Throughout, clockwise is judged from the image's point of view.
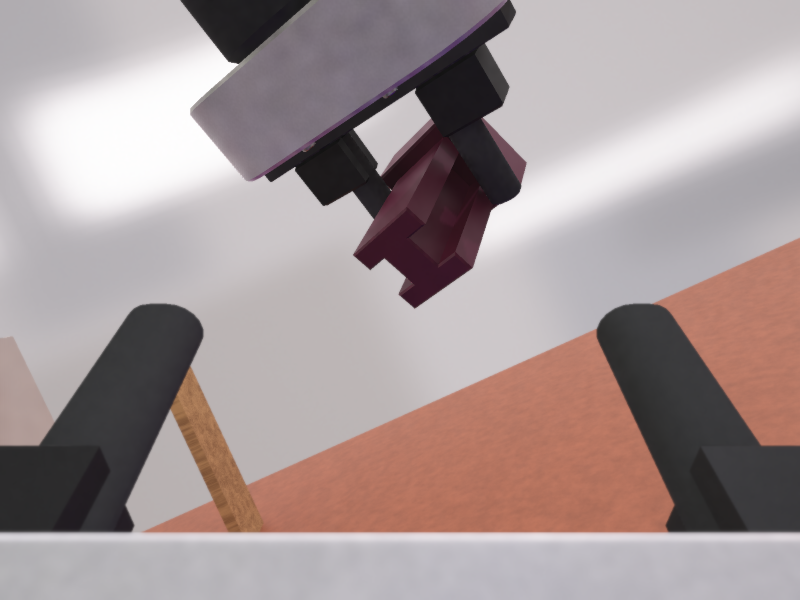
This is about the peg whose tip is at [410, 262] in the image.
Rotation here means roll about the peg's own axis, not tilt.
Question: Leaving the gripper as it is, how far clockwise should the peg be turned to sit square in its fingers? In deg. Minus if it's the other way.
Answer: 13
